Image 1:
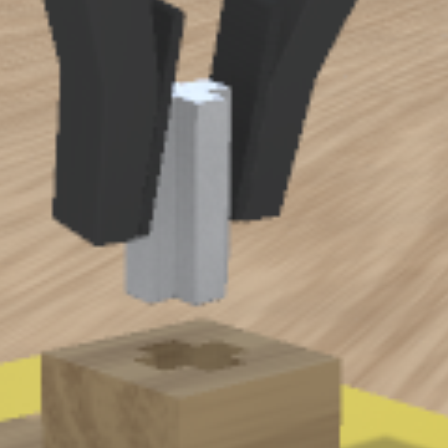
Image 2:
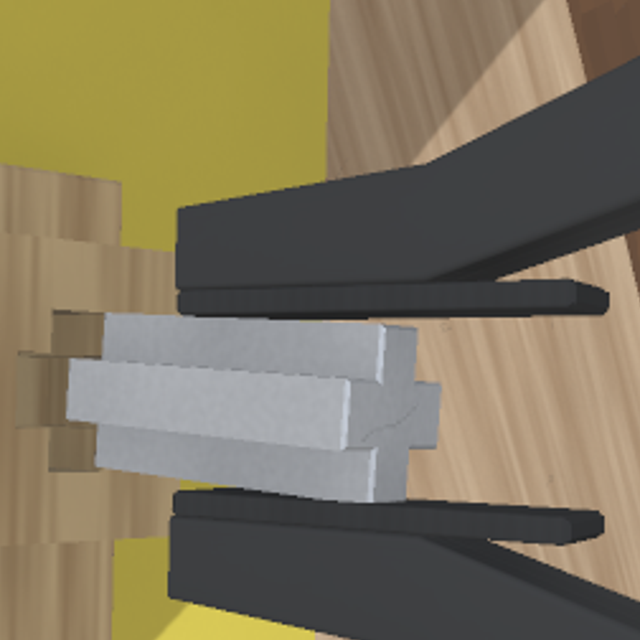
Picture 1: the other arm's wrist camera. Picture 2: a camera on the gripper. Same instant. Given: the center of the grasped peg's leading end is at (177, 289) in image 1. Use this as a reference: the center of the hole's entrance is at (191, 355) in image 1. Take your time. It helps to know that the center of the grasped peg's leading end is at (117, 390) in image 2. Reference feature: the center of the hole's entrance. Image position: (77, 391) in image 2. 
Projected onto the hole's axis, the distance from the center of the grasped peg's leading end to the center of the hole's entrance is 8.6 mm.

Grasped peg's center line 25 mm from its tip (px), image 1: (178, 111)

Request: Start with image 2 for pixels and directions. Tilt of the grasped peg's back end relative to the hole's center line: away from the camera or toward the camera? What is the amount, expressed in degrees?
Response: Away, 5°

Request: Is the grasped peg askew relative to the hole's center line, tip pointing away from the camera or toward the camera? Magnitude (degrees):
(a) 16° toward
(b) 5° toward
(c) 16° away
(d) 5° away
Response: b
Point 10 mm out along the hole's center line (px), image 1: (191, 284)
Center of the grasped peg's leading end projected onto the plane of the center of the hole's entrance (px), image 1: (177, 350)
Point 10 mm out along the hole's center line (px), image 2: (152, 392)

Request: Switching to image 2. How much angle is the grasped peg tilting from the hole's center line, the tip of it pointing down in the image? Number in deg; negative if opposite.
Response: -3

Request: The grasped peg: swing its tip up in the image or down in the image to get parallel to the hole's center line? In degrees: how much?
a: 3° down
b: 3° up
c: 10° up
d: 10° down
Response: a

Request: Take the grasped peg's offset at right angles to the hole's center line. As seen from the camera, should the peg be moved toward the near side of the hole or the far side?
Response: far

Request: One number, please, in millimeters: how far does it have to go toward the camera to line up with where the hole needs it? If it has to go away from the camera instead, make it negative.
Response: -3 mm
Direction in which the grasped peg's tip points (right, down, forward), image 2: [-0.67, -0.07, 0.74]
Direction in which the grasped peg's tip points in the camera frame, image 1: [-0.06, 0.92, 0.38]
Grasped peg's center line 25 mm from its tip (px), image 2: (361, 412)
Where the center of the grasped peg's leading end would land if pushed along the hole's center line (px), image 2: (53, 389)

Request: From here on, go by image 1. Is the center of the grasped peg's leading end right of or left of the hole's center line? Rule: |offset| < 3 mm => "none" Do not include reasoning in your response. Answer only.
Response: none
